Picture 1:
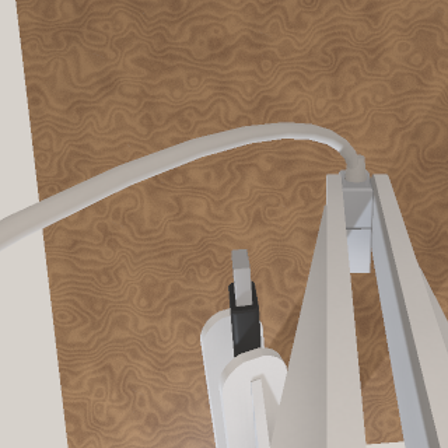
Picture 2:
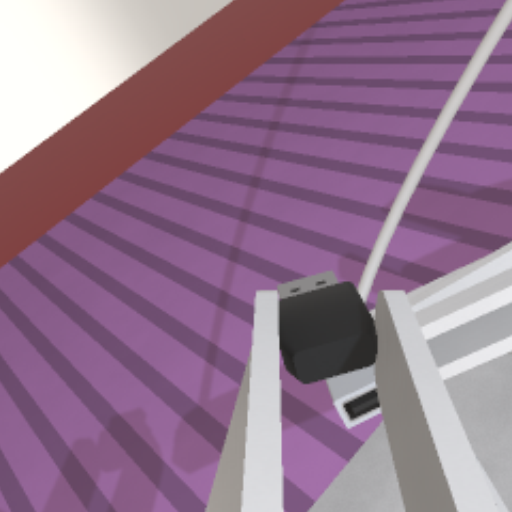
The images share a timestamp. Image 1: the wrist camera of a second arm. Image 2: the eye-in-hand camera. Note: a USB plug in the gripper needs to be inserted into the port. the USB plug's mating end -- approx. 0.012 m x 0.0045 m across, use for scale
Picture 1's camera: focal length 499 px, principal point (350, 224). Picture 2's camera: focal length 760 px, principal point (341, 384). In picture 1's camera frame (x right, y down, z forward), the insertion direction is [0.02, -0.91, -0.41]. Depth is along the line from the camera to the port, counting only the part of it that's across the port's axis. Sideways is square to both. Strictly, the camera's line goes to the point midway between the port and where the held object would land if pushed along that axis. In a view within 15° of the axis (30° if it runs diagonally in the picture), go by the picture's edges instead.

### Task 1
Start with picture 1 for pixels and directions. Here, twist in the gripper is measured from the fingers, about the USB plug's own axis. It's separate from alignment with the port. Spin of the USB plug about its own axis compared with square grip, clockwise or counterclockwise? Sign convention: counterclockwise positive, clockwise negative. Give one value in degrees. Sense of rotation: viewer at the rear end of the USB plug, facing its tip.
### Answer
14
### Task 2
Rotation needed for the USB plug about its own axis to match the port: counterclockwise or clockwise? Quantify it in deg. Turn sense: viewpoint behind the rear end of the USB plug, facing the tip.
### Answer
12° counterclockwise
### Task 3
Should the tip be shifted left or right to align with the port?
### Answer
right
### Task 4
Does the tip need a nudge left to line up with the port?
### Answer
no
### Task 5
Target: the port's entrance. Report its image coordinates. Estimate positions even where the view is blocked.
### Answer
(353, 259)
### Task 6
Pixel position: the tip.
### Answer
(240, 258)
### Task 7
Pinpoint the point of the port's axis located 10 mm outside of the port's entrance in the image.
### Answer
(352, 289)
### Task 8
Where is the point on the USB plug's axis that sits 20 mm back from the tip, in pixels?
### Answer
(244, 318)
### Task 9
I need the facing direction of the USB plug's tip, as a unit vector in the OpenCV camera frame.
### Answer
[0.03, -0.91, -0.41]
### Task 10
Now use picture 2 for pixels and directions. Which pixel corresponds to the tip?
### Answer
(306, 287)
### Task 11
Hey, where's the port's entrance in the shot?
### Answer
(371, 400)
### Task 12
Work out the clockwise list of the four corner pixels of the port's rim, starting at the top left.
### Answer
(342, 404), (391, 380), (399, 396), (351, 420)
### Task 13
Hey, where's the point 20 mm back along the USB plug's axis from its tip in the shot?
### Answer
(321, 324)
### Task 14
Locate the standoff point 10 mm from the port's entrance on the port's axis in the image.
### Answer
(380, 422)
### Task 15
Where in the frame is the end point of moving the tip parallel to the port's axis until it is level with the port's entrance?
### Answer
(306, 286)
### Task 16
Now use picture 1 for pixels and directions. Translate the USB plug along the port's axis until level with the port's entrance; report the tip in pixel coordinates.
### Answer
(240, 258)
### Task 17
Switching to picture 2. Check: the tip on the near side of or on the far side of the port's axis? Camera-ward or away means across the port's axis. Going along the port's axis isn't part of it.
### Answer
near side
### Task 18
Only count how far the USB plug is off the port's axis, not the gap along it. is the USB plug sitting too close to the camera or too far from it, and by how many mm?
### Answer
too close to the camera, 31.6 mm
